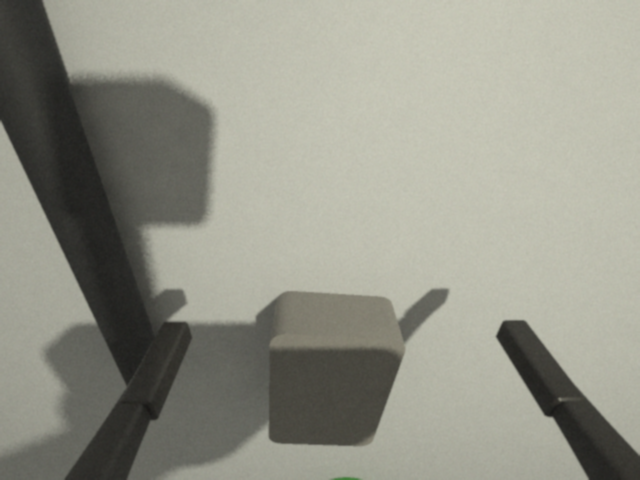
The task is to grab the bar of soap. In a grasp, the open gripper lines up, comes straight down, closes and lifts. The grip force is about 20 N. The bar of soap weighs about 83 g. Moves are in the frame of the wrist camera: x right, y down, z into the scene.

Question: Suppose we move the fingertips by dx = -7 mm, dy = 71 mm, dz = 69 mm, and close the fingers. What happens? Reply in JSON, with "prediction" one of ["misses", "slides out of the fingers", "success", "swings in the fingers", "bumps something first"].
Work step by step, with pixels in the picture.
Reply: Open fingertips: (230, 421) and (414, 420)
Their height above the table: 11 mm
Way in: clear.
The fingers overlap it by 13 mm from their tips.
They meet a corner or a slope.
That's too steep for friction to hold.
Answer: {"prediction": "slides out of the fingers"}

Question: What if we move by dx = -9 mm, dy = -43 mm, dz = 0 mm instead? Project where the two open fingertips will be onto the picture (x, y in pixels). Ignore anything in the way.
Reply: (164, 200) and (472, 200)

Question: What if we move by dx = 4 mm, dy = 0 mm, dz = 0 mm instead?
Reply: (202, 329) and (509, 328)
